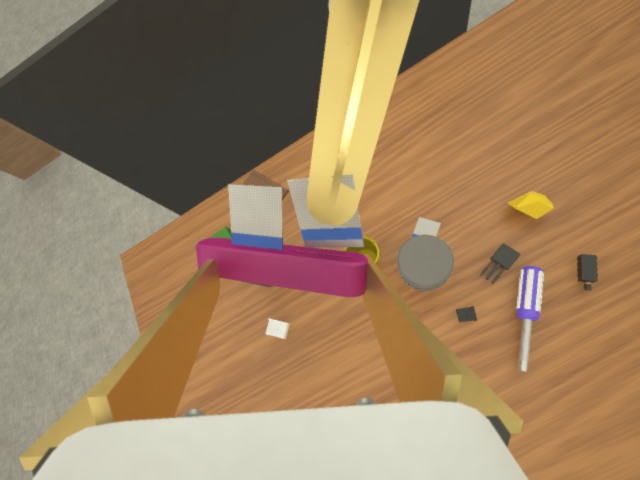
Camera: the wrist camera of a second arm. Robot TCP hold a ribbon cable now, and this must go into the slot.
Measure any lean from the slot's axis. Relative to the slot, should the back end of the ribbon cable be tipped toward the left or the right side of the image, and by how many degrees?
Toward the right side, 12 degrees
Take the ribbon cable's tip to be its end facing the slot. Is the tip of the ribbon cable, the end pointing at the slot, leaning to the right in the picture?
Yes
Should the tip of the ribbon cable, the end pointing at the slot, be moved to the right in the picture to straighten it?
No
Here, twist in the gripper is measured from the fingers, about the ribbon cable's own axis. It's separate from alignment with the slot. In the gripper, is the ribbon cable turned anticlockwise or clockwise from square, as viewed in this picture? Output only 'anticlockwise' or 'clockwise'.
clockwise
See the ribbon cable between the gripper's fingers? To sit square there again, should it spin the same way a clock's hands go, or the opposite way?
It should spin the opposite way to a clock's hands, by 24°.
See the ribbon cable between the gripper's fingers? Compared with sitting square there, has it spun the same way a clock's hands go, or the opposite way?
It has spun the same way as a clock's hands, by 24°.
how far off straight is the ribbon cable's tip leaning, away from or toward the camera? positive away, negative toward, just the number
+16°
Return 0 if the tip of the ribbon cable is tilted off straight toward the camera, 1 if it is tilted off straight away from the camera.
1
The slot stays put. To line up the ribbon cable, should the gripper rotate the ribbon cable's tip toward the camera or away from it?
Rotate the tip 16° toward the camera.
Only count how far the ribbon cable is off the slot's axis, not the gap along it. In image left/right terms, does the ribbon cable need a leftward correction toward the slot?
Yes
